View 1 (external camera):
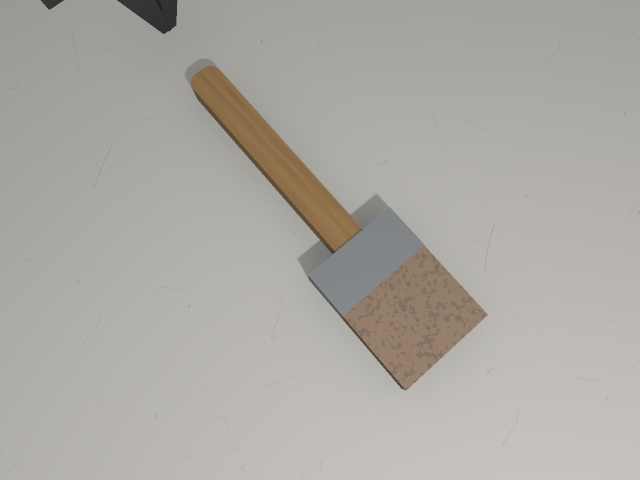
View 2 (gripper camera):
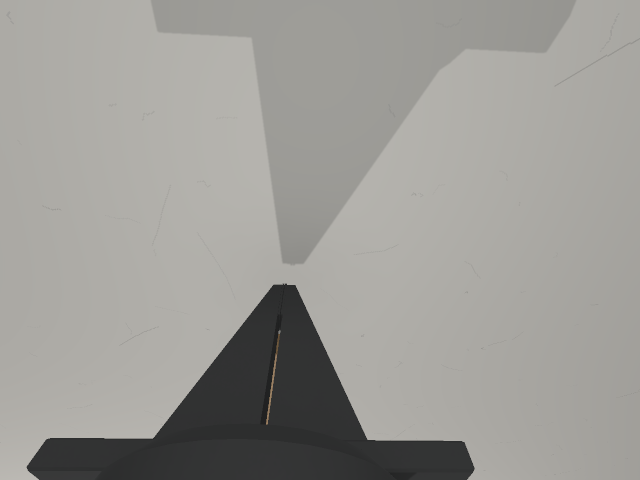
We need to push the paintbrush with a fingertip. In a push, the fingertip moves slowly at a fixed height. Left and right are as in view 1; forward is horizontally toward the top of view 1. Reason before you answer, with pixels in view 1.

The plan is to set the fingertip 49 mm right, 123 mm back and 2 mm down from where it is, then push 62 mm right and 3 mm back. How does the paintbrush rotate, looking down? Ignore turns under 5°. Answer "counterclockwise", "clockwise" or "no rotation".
Center of mass: [345, 239]
Path: [245, 238] to [366, 244]
Looking along the push, its line passes 2 mm right of the center of mass.
That leaves almost no lever to turn it.
Answer: no rotation
